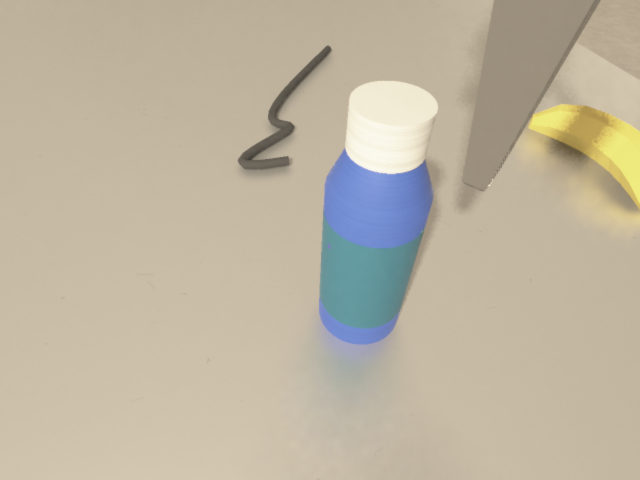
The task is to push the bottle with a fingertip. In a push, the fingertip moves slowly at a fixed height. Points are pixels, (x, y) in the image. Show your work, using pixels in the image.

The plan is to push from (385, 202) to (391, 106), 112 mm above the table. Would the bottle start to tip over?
Center of mass: (369, 241)
The push is 112 mm up, and the edge of the base is 20 mm past the center of mass.
Tipping takes table friction over about 0.2, and most tables have more.
Answer: Yes.
